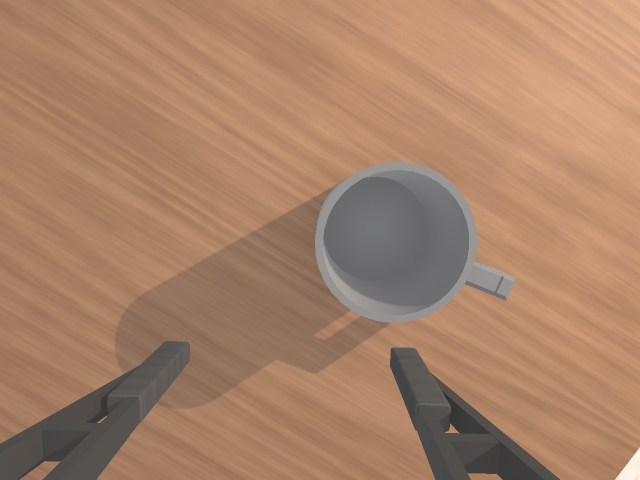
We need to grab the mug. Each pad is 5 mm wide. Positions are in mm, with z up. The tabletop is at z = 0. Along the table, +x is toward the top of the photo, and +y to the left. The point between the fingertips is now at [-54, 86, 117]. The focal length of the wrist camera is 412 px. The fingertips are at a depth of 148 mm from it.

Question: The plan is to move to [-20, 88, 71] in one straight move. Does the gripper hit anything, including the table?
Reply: No
